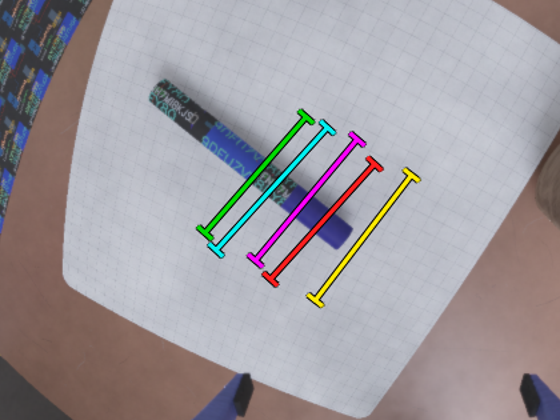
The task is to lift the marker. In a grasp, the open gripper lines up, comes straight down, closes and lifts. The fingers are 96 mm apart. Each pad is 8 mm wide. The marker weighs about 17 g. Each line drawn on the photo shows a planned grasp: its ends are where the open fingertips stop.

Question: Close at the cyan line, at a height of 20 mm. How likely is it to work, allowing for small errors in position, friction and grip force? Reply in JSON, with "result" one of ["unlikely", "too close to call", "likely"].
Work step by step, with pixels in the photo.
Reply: Open fingertips: (216, 250) and (327, 127)
Way in: clear.
Between the pads: nothing. They close 4 mm short of it.
Answer: {"result": "unlikely"}
